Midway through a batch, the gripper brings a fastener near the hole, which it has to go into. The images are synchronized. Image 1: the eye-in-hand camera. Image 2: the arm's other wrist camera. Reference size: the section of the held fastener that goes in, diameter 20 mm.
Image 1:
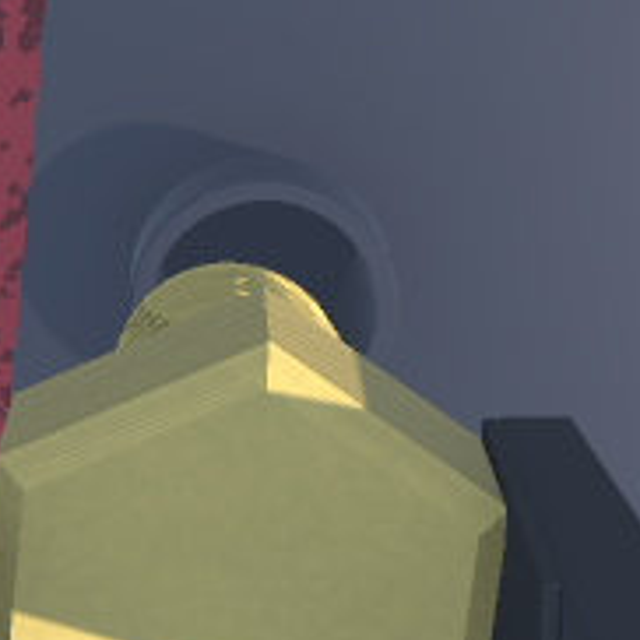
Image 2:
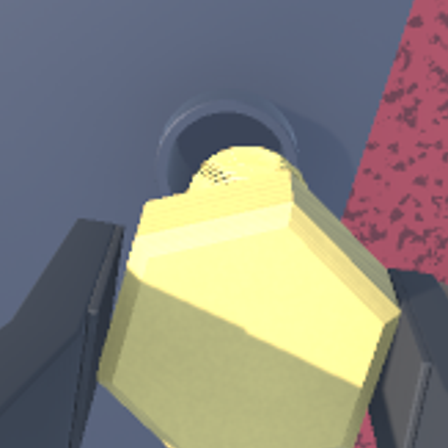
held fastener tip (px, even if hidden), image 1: (227,369)
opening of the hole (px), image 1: (263,310)
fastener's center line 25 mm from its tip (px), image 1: (231,478)
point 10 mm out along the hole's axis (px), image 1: (267,345)
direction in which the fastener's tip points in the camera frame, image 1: [0.00, -0.20, 0.98]
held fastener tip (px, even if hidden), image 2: (247,203)
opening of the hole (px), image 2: (227,171)
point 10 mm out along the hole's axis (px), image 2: (226,189)
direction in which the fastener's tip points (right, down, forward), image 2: [0.02, -0.23, 0.97]
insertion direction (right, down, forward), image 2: [0.02, -0.21, 0.98]
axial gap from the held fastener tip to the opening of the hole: 1.57 cm
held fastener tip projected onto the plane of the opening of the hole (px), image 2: (247,173)
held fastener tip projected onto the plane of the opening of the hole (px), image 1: (226,312)
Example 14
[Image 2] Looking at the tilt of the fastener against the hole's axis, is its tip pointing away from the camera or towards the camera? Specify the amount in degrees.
1° towards
